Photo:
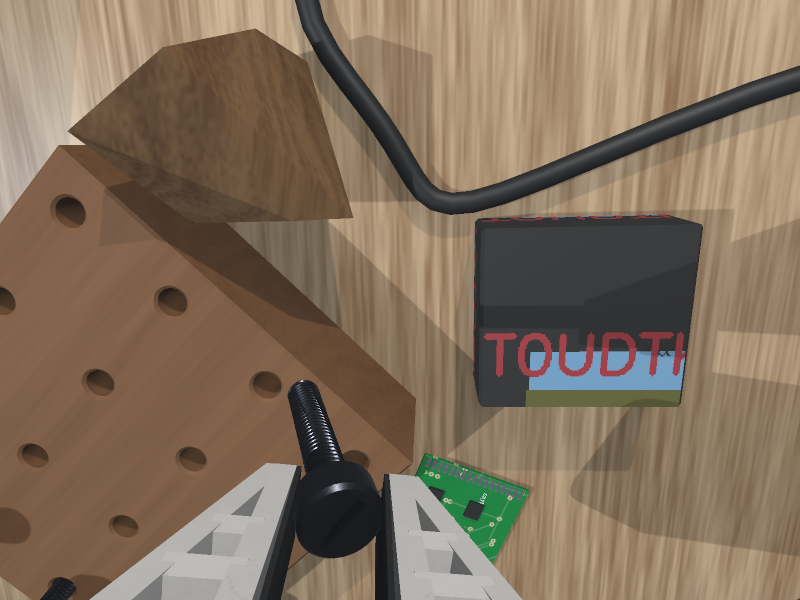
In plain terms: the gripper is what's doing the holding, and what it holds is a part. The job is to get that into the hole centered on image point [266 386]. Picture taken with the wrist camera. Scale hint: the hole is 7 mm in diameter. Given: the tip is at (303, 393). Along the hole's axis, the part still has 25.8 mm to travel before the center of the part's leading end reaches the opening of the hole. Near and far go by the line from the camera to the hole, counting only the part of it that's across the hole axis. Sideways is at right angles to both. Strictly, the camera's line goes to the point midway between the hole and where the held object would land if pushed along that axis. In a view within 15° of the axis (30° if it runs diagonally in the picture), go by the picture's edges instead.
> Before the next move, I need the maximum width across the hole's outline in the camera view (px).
29 px
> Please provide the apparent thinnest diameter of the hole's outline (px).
26 px
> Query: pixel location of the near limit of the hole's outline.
(273, 375)
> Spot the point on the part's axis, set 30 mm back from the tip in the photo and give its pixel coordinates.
(332, 492)
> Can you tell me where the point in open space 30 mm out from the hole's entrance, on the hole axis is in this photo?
(219, 455)
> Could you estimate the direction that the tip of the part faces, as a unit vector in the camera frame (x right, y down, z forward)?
[-0.30, -0.29, 0.91]
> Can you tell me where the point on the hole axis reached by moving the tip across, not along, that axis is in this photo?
(227, 443)
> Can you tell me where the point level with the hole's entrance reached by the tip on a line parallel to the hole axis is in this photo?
(328, 345)
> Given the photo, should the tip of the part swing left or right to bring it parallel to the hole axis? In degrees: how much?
right, 18.3°
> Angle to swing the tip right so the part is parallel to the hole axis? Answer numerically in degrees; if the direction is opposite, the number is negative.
18.3
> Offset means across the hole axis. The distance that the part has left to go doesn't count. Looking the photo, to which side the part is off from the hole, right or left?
Right
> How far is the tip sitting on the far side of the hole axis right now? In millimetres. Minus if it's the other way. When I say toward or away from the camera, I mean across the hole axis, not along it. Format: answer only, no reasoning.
-17.5
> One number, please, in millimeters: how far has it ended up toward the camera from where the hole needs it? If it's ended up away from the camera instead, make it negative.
+17.5 mm
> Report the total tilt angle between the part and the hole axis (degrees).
20.4°
